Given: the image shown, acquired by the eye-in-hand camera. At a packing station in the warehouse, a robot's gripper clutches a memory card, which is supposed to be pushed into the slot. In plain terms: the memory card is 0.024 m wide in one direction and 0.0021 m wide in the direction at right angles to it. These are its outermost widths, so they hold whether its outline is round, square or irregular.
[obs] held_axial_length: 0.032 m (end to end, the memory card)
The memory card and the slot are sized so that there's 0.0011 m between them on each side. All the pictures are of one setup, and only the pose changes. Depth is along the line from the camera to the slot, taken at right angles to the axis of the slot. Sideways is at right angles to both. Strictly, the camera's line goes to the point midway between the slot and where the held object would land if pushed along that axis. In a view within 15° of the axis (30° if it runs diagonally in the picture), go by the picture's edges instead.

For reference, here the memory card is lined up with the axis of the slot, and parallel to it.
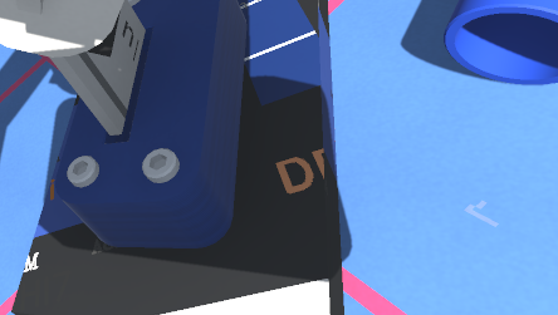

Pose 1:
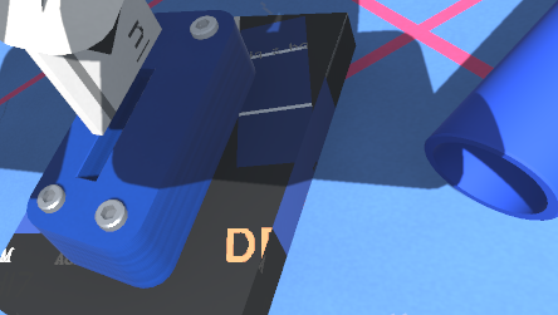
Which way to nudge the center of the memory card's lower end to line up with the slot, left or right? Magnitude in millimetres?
left, 5.8 mm

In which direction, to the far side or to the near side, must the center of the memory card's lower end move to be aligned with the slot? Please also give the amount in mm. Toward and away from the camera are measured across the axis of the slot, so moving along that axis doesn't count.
far side, 1.9 mm
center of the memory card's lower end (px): (129,80)

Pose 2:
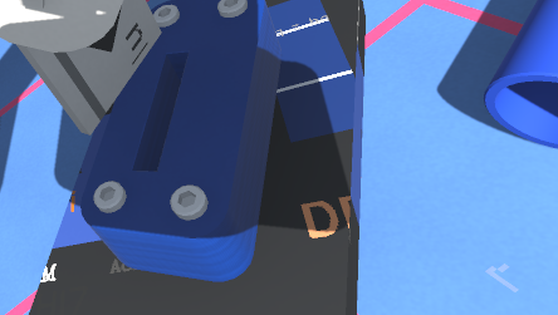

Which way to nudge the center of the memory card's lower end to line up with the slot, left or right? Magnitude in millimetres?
right, 3.5 mm

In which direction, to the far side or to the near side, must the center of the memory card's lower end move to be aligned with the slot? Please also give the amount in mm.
near side, 3.8 mm

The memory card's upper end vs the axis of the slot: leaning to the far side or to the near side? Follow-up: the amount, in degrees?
0°
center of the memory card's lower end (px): (123,81)

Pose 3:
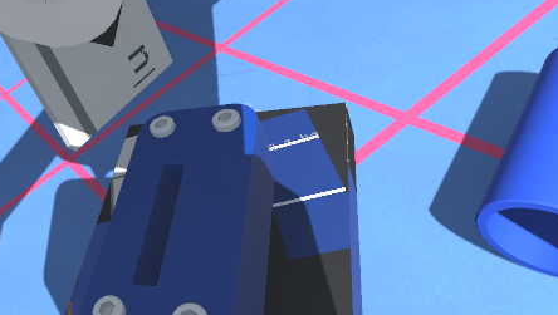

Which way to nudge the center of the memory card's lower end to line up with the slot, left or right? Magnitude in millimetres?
left, 3.6 mm

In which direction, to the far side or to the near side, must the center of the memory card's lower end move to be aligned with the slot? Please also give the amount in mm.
near side, 6.2 mm

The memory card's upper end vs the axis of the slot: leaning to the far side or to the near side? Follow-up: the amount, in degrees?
far side, 4°
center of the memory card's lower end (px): (122,104)

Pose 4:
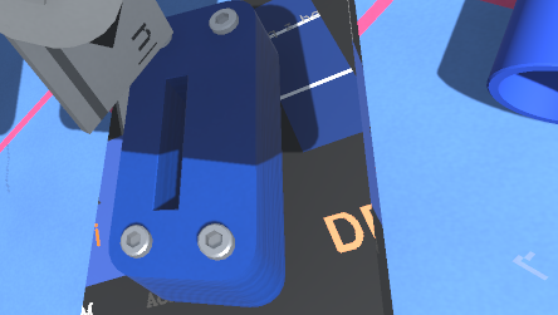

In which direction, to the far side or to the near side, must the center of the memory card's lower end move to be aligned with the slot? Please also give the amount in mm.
near side, 7.1 mm

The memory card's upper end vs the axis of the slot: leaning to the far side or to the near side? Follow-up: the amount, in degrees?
far side, 5°
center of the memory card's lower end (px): (129,81)

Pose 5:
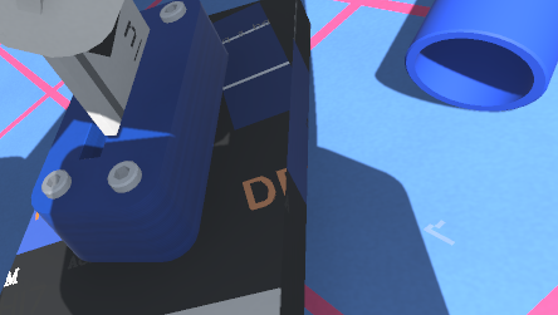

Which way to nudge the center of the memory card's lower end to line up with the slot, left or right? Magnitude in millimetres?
left, 5.5 mm

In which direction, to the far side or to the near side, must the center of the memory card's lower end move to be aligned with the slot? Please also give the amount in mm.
far side, 3.5 mm

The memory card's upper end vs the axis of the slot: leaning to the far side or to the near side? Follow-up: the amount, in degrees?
near side, 7°
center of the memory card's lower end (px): (129,80)

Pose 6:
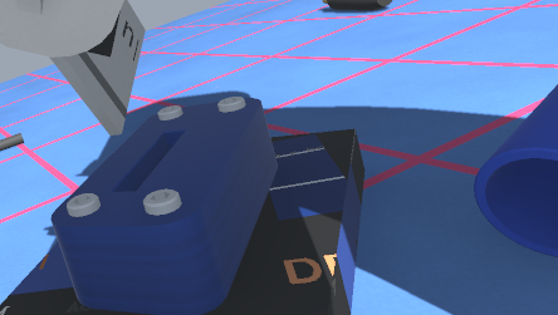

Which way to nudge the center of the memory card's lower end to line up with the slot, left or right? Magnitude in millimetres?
left, 0.1 mm

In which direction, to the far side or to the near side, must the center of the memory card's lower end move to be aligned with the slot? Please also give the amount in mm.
far side, 0.1 mm

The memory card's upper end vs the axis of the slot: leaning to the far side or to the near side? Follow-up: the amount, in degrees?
near side, 30°
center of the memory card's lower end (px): (129,80)

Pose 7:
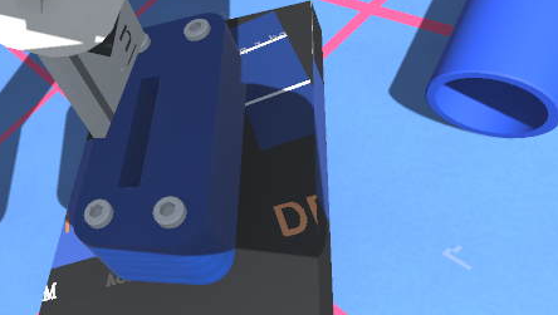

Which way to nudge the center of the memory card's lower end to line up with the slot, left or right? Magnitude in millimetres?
left, 1.8 mm

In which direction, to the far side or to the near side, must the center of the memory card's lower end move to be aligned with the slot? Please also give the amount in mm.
far side, 1.4 mm

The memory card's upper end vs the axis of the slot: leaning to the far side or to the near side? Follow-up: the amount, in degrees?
near side, 1°
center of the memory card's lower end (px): (121,83)
